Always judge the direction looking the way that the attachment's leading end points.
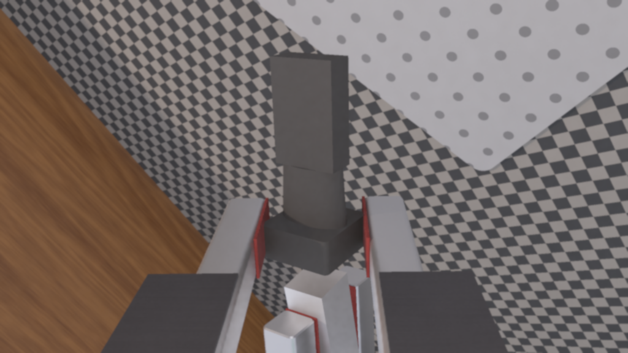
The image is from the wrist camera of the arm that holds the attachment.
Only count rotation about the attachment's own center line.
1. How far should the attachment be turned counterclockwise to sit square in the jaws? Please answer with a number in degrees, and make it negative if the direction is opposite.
31
